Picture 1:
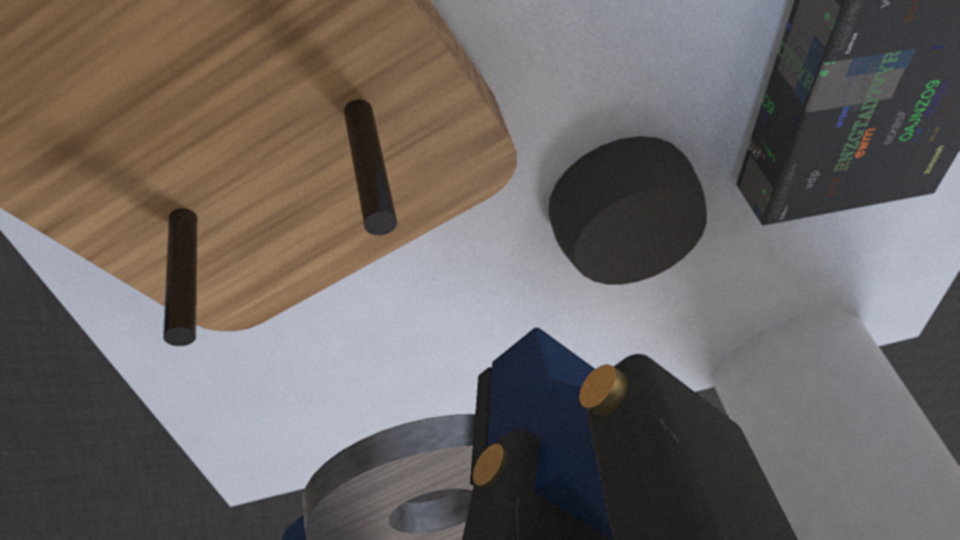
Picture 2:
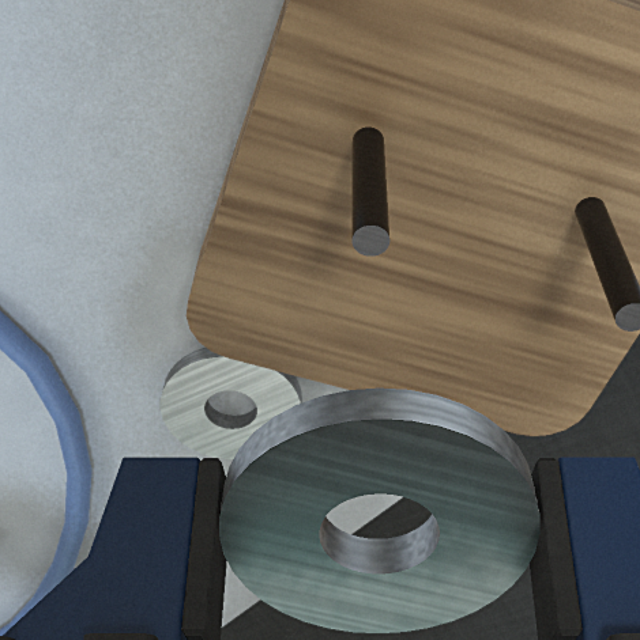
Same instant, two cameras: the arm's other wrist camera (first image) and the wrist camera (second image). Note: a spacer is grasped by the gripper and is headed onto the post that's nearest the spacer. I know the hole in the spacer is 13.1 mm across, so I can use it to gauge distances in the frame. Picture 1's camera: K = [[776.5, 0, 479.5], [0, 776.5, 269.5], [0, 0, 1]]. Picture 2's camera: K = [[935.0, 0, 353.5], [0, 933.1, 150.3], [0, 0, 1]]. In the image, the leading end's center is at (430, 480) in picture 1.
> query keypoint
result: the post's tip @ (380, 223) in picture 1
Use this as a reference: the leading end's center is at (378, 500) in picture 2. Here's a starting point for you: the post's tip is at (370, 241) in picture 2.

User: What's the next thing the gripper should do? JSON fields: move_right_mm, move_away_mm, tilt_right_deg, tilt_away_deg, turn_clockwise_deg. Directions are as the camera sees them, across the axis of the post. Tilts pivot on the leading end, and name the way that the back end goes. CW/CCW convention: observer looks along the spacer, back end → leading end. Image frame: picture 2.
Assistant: {"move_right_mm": 0.0, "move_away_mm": -0.2, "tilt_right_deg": 0, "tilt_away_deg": 0, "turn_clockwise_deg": 0}

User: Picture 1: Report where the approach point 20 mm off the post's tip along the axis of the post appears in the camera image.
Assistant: (397, 310)

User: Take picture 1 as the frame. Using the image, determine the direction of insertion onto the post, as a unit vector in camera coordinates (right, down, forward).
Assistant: [-0.22, -0.74, 0.63]

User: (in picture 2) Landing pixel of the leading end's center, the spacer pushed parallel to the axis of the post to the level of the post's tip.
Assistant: (371, 241)

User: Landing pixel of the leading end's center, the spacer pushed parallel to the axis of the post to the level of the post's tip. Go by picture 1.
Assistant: (379, 223)
